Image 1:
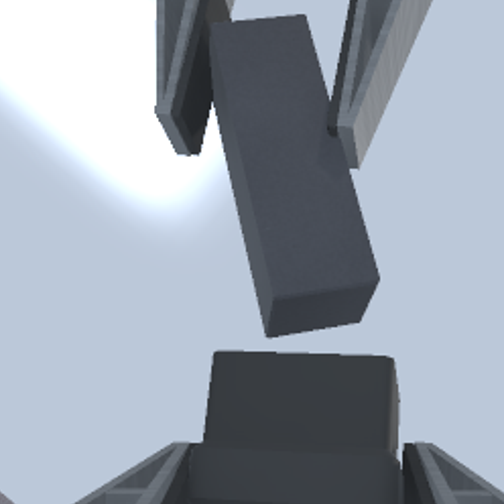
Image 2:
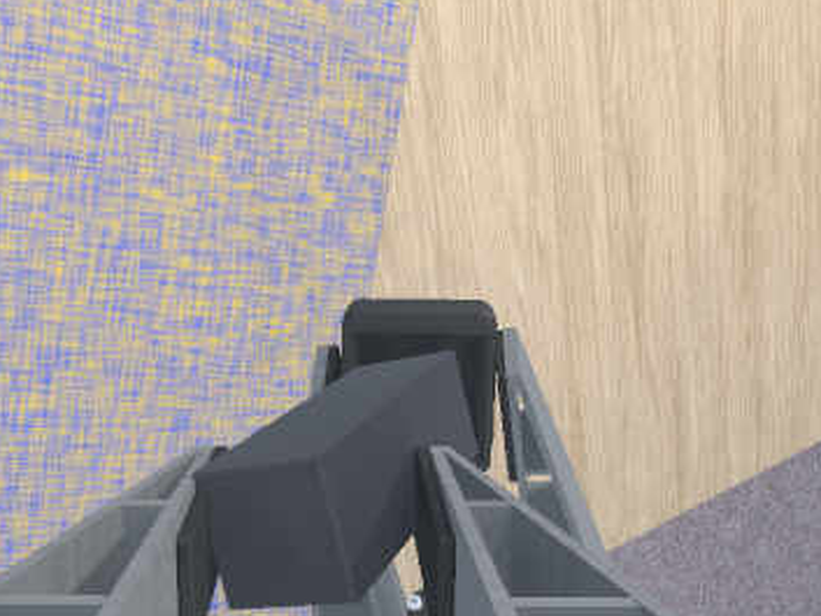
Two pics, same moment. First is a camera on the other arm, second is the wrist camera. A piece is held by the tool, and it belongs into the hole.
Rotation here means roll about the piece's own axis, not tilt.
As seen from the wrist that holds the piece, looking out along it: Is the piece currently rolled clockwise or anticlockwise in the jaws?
Anticlockwise
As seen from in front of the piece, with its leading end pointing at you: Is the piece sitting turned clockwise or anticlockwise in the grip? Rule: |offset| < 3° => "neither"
Clockwise
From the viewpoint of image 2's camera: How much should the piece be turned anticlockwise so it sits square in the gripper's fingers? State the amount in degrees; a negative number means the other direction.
-15
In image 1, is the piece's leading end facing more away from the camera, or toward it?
Toward
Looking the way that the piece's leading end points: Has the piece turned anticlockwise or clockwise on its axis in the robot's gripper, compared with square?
Anticlockwise
